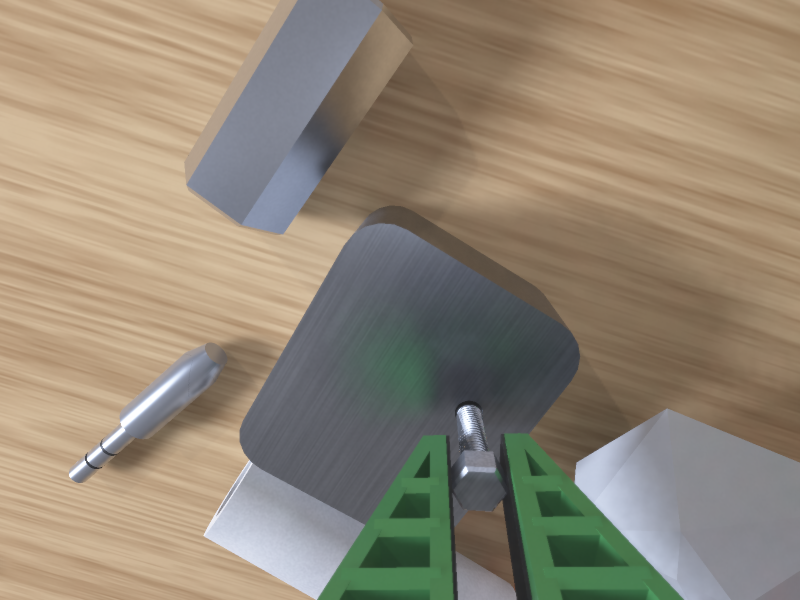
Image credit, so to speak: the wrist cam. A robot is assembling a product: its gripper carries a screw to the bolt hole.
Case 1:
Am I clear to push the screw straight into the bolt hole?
Yes. It's lined up and straight, so guide it straight in.
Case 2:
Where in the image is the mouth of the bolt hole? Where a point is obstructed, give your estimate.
(468, 413)
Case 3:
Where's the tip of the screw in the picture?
(469, 415)
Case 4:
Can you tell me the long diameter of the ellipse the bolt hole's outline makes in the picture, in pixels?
28
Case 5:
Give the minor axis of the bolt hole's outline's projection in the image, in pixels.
25
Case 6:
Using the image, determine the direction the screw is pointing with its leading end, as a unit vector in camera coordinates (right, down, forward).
[0.06, -0.30, 0.95]
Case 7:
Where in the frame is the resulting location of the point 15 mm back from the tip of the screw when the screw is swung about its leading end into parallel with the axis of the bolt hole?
(474, 453)
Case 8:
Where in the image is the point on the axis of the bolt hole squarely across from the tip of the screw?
(469, 416)
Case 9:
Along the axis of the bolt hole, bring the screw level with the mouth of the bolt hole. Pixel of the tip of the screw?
(468, 412)
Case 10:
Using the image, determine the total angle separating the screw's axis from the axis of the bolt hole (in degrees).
0
